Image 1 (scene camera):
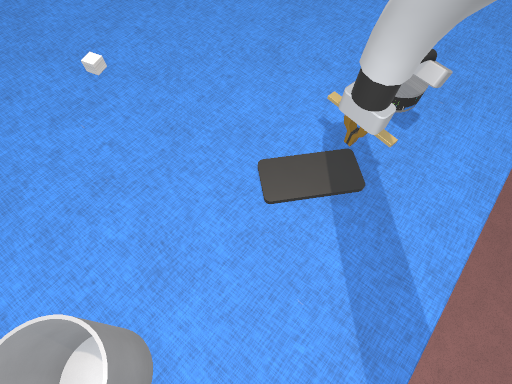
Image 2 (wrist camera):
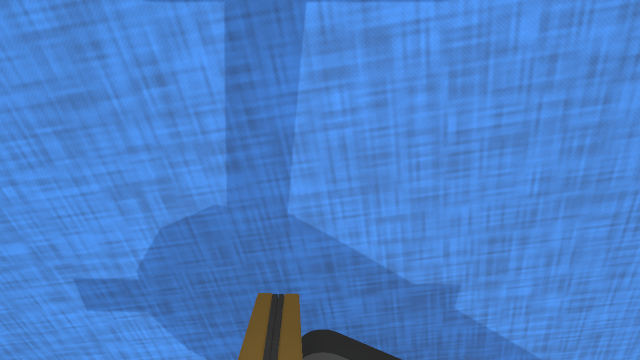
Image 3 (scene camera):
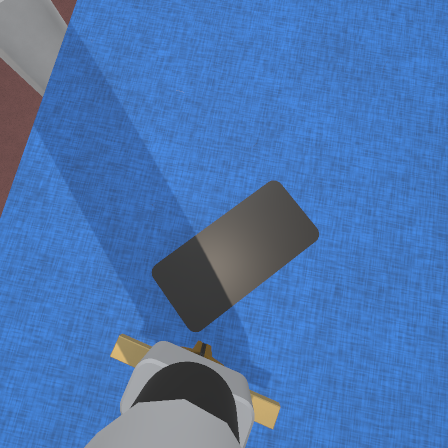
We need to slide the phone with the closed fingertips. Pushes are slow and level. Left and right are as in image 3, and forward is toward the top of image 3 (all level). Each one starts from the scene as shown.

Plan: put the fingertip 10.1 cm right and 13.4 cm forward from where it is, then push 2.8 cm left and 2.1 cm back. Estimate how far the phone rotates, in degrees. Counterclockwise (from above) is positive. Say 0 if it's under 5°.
0

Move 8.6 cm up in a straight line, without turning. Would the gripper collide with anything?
No.

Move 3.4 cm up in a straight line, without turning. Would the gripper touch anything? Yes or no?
No

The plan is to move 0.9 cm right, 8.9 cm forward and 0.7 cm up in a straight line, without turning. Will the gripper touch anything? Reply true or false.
true

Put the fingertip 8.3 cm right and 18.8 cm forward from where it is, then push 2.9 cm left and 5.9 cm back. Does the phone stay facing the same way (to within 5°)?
Yes

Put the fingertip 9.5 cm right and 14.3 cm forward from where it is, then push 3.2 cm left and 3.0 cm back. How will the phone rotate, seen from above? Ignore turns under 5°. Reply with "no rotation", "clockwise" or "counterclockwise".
no rotation
